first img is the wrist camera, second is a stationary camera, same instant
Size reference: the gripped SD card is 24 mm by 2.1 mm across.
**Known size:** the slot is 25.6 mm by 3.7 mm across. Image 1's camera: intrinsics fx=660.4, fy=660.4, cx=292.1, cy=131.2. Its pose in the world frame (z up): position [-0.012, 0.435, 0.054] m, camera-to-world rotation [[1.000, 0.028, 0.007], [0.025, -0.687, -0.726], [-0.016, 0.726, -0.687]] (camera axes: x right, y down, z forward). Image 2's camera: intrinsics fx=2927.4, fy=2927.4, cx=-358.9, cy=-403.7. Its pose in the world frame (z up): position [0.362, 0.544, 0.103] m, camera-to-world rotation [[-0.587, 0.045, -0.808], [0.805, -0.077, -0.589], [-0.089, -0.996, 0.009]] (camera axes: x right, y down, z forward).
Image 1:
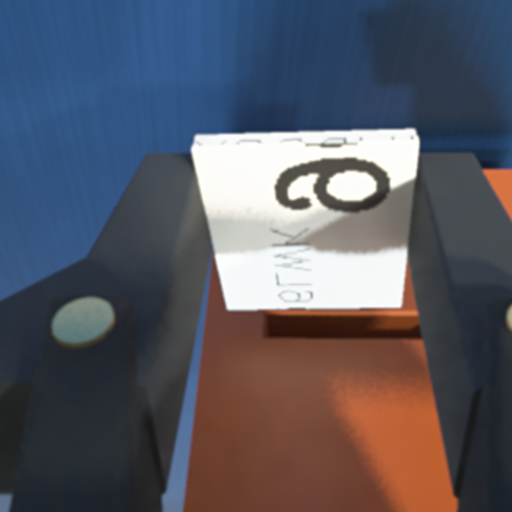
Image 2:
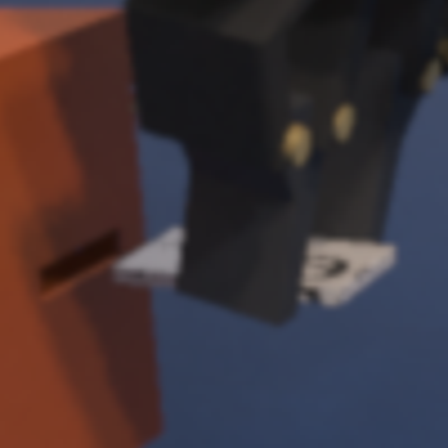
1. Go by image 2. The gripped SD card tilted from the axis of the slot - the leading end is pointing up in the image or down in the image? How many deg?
Up, 2°
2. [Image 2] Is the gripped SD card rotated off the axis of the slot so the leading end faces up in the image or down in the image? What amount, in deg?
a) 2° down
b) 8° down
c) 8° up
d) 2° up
d
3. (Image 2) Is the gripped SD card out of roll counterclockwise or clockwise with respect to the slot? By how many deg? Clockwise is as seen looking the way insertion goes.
0°
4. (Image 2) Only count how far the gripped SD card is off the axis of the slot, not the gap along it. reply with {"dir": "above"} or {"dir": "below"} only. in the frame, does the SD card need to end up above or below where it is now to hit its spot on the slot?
{"dir": "below"}
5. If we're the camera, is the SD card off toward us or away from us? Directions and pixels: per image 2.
away from us
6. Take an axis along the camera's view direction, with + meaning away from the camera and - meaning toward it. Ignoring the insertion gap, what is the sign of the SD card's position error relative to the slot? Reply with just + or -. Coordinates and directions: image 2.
+
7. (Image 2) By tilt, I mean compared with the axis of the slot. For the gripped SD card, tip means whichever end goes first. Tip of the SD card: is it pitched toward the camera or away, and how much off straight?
Toward, 3°
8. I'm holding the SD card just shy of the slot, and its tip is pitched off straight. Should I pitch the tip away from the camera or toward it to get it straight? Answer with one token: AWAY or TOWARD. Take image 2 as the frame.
AWAY
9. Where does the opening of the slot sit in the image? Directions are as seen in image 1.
x=352, y=324
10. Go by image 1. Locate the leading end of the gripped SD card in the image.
x=313, y=302
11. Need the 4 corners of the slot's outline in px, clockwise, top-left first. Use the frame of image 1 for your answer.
x=266, y=312, x=437, y=313, x=441, y=337, x=265, y=336
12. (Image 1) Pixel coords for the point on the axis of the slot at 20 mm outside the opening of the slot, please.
x=360, y=249
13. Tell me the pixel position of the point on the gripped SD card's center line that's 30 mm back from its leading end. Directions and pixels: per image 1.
x=305, y=151
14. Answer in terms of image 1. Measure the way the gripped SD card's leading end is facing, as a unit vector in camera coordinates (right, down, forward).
[0.05, 0.73, 0.69]
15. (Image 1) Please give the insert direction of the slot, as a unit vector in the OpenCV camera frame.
[0.02, 0.69, 0.73]
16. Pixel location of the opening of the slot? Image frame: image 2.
x=81, y=262
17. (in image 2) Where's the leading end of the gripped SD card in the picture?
x=144, y=253
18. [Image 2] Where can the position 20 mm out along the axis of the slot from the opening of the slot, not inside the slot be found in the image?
x=215, y=269
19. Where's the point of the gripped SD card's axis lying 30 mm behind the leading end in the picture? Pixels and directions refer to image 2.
x=353, y=273
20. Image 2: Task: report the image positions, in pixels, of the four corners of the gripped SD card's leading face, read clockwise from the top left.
x=111, y=266, x=175, y=227, x=176, y=241, x=112, y=281
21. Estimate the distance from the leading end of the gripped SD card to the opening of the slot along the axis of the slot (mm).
7 mm
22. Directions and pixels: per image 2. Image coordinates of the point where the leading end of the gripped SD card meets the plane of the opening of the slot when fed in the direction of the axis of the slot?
x=98, y=251
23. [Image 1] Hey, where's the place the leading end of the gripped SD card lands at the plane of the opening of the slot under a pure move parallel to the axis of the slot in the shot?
x=313, y=326
